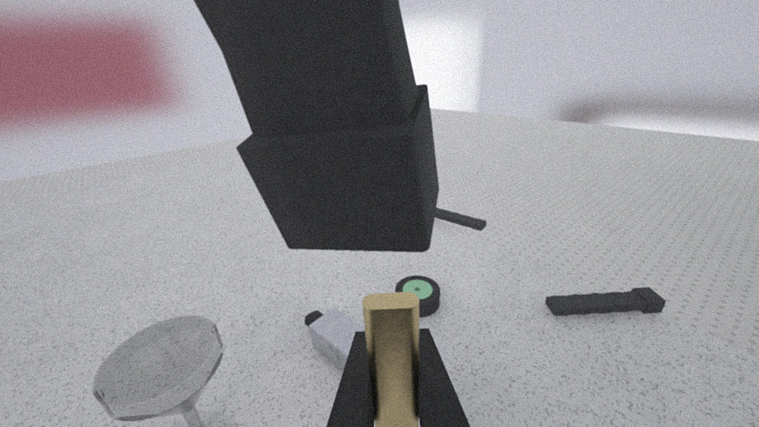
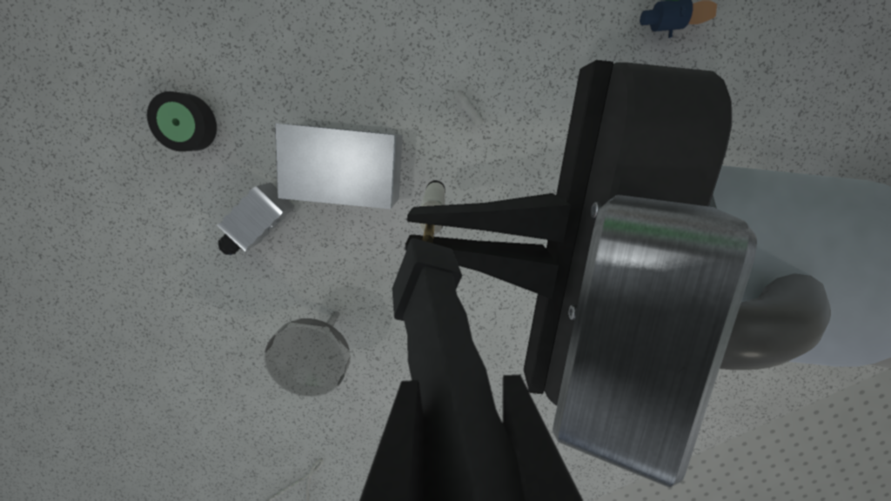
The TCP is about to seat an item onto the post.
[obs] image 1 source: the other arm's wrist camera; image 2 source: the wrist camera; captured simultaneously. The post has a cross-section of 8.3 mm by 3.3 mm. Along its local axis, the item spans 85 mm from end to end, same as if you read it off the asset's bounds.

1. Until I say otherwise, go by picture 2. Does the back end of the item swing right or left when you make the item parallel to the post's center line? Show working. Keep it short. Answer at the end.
Leading end at [421, 269]
50 mm back along its center line: [454, 420]
If it were straight, that would be at [402, 383]
The difference has a component of 58.3 px right
At about 6.23 px/mm, that's 58.3 / 6.23 = 9.4 mm
Its back end leans asin(9.4 / 50) = 11° that way, so its leading end points left
Answer: Left

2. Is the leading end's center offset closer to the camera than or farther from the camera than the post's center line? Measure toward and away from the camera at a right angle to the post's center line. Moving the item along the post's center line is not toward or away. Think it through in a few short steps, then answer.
Picture 2: leading end at [421, 269], post at [427, 247]
Picture 1: leading end at [366, 217], post at [390, 300]
Let g be the gap along the axis, d the offset away from picture 2's camera, and s the offset to the right in picture 2
s ≈ -0.5 mm
In picture 2 it looks 6.4 mm out along the axis: 0.3 g + 0.95 d + 0.01 s = 6.4
In picture 1 it looks 10.4 mm out along the axis: 0.74 g + 0.05 d - 0.67 s = 10.4
Solving: g = 13.4 mm, d = 2.5 mm
Answer: Farther

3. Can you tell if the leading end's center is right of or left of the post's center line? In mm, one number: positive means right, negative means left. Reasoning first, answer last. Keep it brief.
Leading end at [421, 269], post at [427, 247]
Gap along the axis ≈ 13.5 mm
Pushed straight on, it lands at [424, 254]
Its miss has a component of 1.5 px left
Scale that way ≈ 3.17 px/mm
Offset = 1.5 / 3.17 = 0.5 mm
Answer: -0.5

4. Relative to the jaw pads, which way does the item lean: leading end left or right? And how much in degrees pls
9° left

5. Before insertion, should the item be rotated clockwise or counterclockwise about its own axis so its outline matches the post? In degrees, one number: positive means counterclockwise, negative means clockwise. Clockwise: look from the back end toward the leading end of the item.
15

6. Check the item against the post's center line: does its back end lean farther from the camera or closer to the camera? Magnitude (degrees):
8° farther

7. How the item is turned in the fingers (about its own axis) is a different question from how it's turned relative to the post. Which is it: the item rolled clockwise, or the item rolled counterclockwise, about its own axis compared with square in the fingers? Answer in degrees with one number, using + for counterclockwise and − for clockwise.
-25
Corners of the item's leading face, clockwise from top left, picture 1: [322, 191], [440, 186], [429, 254], [285, 250]
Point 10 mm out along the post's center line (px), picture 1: [387, 242]
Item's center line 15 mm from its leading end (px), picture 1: [332, 101]
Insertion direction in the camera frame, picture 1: [0.06, 0.89, 0.46]
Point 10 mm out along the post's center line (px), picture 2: [425, 257]
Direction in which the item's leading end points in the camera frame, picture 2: [-0.16, -0.45, 0.88]
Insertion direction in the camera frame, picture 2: [0.00, -0.30, 0.95]
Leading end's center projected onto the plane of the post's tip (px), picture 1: [373, 298]
